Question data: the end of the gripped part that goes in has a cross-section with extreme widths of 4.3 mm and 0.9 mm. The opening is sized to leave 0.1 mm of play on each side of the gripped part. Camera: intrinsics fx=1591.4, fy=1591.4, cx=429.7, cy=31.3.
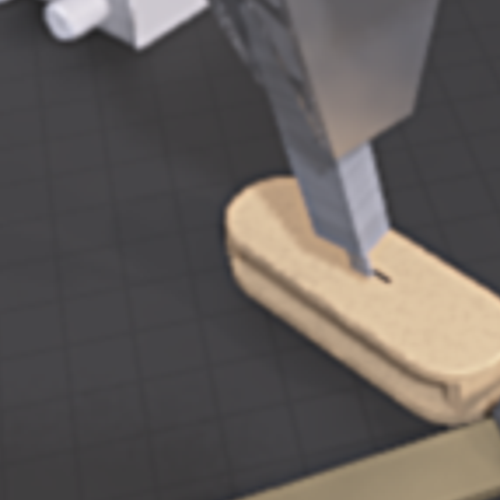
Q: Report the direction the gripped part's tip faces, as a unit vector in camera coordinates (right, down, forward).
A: [0.15, 0.74, 0.66]
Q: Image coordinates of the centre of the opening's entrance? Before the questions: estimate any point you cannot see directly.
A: [381, 276]
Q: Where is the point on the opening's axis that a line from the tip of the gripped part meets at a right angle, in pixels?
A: [379, 256]
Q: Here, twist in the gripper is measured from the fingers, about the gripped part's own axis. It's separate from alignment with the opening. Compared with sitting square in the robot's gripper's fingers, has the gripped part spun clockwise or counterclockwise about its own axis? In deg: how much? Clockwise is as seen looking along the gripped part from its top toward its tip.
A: Unclear from this view: probably between 15° clockwise and 29° counterclockwise. I'd look again from closer, or from another side.
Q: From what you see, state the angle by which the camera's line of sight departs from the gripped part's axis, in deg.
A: 41
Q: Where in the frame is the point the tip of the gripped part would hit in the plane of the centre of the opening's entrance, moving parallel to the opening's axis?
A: [364, 292]
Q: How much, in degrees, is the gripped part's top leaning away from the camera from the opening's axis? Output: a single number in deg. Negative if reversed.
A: -5
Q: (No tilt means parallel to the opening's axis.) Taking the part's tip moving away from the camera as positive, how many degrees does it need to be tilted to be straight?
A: -5°
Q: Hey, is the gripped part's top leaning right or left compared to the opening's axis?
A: Left
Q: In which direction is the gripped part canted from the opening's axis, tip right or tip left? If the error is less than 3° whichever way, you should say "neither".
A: Right
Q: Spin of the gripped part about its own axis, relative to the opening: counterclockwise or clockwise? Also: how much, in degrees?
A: Can't tell exactly from this view: somewhere between 7° clockwise and 36° counterclockwise. I'd look again from closer, or from another side.
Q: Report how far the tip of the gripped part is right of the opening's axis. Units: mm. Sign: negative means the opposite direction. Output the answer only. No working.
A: -3
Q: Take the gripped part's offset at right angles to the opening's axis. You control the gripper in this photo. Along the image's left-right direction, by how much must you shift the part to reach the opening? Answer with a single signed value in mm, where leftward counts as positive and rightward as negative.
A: -3 mm
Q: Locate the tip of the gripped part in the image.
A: [362, 271]
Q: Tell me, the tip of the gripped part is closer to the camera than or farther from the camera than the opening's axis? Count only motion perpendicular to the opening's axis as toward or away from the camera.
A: Closer
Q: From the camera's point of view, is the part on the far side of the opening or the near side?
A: The near side
